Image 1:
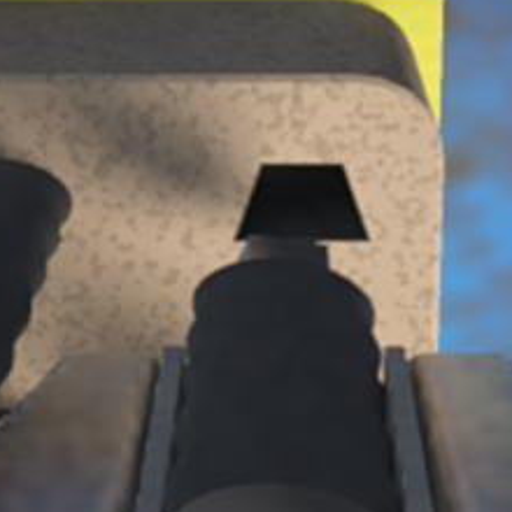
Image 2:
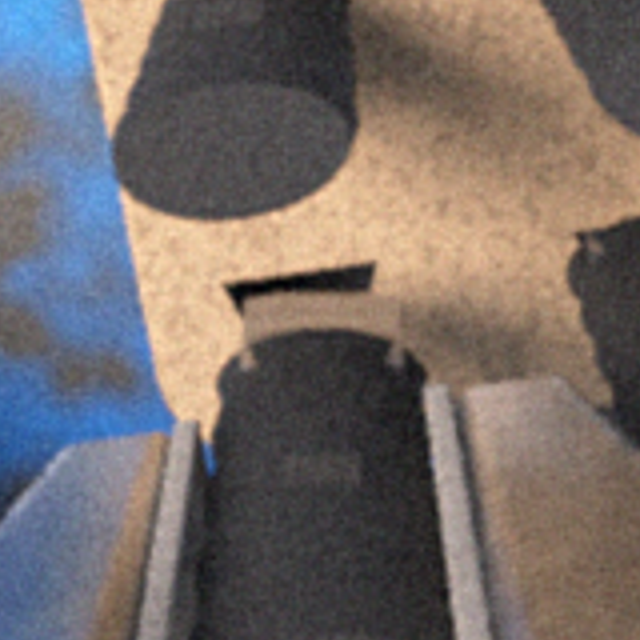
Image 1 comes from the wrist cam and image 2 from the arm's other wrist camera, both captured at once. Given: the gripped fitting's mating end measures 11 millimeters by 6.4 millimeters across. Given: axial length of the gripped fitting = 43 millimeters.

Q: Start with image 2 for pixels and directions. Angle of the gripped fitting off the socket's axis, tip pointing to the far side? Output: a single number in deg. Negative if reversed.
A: -1.8
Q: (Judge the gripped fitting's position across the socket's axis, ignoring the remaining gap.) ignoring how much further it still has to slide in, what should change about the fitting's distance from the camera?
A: make it farther
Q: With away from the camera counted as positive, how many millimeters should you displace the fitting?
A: 2.9 mm
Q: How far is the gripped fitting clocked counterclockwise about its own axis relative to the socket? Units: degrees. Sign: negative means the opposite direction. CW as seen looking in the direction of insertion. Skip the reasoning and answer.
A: -7.6
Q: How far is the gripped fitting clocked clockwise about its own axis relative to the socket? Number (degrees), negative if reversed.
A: 7.6
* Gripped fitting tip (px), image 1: [283, 261]
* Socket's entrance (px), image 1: [301, 202]
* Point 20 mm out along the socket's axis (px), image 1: [305, 300]
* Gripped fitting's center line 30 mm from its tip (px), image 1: [284, 436]
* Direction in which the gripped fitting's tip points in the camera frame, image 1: [0.00, -0.23, 0.97]
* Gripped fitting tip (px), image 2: [321, 319]
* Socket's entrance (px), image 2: [306, 315]
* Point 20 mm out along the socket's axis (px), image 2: [304, 439]
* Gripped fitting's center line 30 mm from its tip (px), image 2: [324, 554]
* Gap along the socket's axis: 6.9 mm
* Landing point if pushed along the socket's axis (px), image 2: [321, 282]
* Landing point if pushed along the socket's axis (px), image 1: [283, 229]
